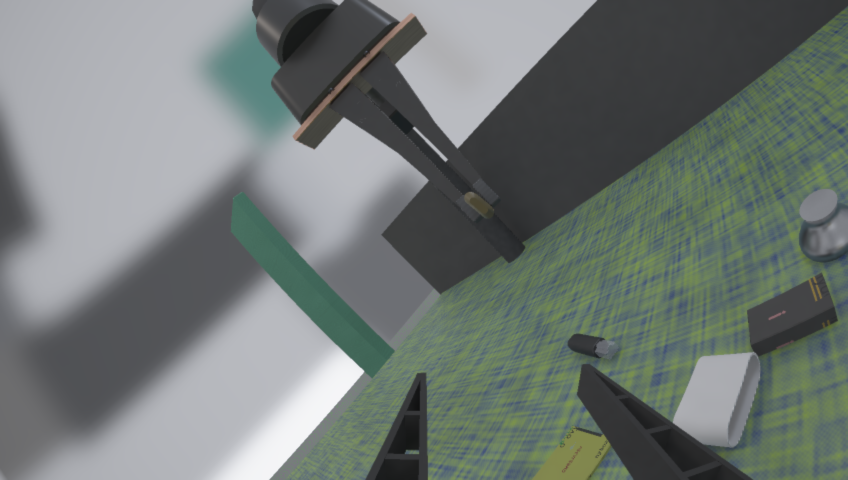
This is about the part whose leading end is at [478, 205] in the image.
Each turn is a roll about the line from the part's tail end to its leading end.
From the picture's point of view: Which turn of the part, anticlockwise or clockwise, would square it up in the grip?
Clockwise
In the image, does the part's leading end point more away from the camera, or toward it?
Toward
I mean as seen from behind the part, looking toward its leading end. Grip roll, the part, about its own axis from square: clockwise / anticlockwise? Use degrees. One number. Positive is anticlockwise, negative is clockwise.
-7
